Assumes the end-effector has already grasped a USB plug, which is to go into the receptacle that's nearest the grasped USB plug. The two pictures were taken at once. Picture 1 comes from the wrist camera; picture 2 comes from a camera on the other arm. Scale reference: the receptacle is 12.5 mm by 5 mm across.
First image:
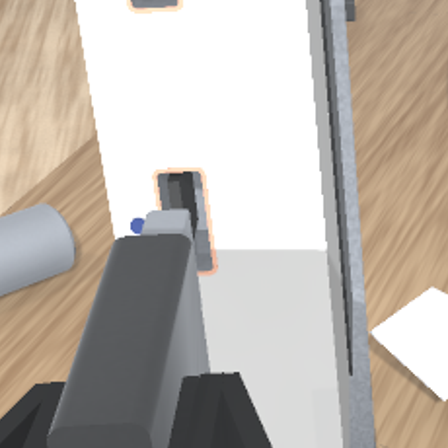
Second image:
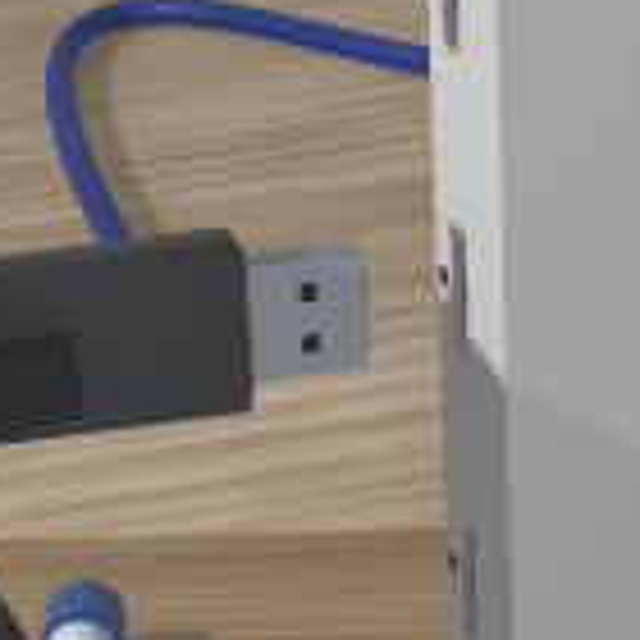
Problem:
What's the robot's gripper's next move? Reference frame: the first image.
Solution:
It's lined up and straight, so push it straight in.
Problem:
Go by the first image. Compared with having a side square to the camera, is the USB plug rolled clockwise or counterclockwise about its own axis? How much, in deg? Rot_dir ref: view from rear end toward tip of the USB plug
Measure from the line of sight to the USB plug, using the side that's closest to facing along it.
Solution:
counterclockwise, 19 deg
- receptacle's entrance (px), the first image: (185, 222)
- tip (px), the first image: (175, 259)
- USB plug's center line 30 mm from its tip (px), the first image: (140, 403)
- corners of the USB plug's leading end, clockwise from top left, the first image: (146, 210), (189, 207), (202, 307), (162, 309)
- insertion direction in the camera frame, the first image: [-0.06, -0.51, 0.86]
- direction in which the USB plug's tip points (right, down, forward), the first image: [-0.06, -0.51, 0.86]
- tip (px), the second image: (361, 303)
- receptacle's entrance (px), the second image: (459, 291)
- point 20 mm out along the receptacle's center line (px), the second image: (260, 316)
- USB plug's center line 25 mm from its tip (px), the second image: (111, 336)
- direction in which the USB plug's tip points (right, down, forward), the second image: [0.98, -0.13, 0.12]
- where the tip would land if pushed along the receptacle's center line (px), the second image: (459, 291)
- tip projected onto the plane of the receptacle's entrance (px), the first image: (184, 222)
